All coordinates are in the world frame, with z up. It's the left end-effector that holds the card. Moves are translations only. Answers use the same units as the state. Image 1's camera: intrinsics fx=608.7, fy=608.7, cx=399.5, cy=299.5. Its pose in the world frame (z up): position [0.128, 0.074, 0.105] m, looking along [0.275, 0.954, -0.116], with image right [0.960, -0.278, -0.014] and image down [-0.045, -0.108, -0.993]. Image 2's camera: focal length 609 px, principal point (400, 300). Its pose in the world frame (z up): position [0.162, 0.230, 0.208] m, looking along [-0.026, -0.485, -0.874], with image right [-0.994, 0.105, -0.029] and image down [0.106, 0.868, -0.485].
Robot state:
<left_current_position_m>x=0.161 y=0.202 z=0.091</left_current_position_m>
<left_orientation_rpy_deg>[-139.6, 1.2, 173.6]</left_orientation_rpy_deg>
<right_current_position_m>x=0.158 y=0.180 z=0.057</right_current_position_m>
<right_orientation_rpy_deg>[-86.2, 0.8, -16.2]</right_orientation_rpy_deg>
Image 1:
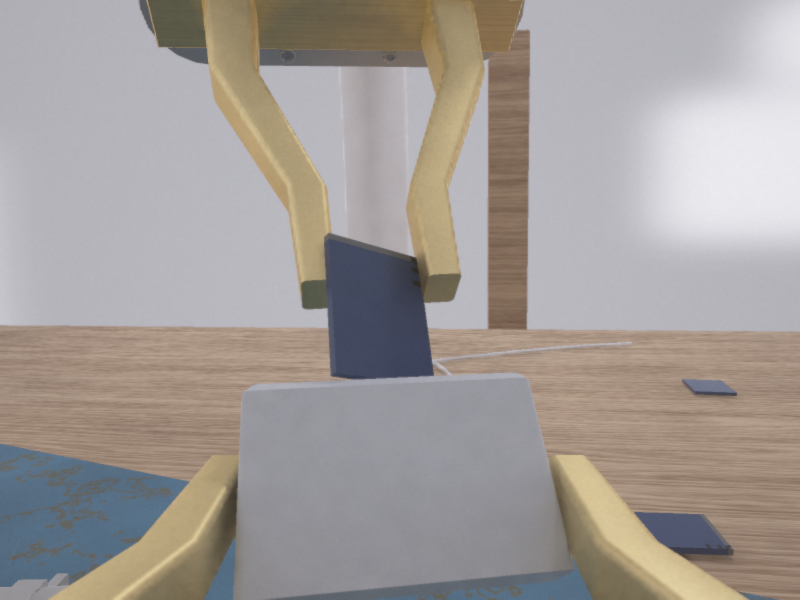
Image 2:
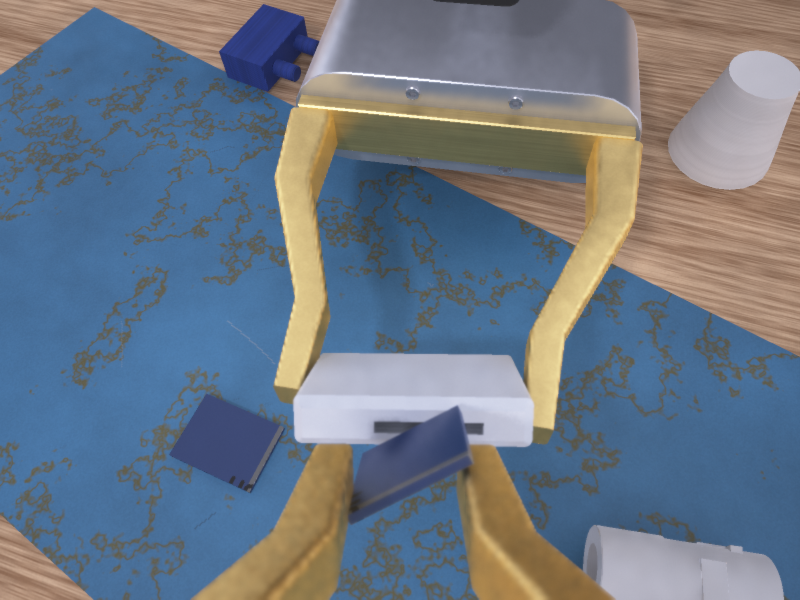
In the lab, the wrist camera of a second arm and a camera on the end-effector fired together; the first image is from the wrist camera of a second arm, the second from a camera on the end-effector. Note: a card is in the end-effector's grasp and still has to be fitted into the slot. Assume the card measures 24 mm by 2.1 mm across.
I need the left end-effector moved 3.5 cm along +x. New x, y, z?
x=0.196 y=0.202 z=0.091
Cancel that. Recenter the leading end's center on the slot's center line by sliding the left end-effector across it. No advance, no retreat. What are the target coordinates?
x=0.157 y=0.202 z=0.091
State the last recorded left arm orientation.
[-139.6, 1.2, 173.6]
